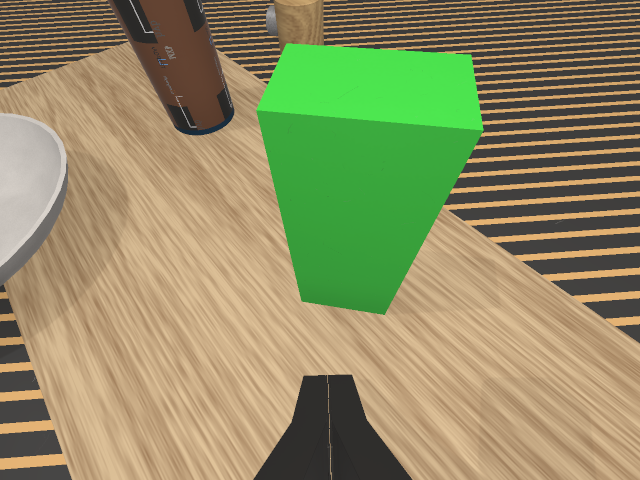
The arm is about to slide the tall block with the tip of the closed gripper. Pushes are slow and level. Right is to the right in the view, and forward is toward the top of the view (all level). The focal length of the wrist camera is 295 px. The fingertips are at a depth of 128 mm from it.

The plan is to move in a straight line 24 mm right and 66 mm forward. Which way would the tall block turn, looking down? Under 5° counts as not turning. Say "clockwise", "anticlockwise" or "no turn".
anticlockwise

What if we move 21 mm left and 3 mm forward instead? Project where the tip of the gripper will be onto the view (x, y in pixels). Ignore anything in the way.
(281, 394)

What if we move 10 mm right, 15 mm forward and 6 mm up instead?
(350, 361)

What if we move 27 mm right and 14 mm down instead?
(385, 403)

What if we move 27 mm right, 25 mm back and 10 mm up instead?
(406, 479)
